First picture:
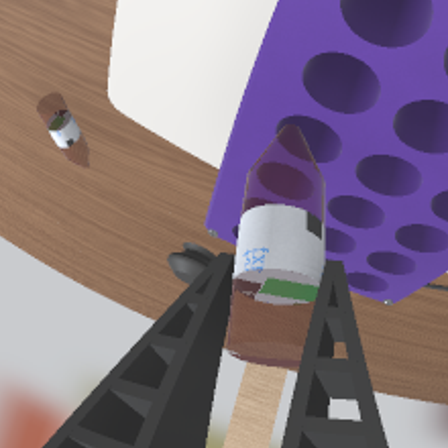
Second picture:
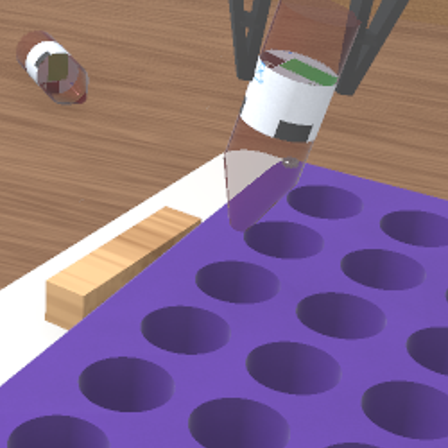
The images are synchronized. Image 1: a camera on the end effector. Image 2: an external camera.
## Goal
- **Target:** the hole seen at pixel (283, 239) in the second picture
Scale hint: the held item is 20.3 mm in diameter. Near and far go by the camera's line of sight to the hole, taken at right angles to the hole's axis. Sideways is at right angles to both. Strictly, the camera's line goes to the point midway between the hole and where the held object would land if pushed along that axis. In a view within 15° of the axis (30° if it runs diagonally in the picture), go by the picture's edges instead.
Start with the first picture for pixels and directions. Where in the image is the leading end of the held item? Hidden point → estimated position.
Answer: [291, 130]
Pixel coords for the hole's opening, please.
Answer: [340, 84]
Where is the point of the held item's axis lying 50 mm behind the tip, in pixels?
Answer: [277, 298]
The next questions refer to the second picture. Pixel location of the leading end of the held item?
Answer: [238, 226]
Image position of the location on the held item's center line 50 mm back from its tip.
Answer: [302, 58]
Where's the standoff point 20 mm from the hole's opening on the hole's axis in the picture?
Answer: [291, 174]
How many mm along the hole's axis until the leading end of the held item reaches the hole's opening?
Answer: 9 mm
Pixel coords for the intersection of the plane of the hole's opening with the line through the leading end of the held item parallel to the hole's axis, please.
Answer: [235, 255]
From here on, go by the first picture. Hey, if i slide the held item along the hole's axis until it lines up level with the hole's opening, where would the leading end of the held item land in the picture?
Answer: [301, 108]
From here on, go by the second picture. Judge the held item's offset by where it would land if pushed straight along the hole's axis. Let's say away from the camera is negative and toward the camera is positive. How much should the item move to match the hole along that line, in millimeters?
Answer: -12 mm
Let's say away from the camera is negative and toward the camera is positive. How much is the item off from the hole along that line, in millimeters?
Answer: +12 mm
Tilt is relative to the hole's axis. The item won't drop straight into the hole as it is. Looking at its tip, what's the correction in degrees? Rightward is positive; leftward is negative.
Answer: +13°
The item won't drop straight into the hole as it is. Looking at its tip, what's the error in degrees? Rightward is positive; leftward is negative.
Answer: -13°
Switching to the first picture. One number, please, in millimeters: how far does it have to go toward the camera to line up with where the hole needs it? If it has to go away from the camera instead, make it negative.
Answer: +16 mm
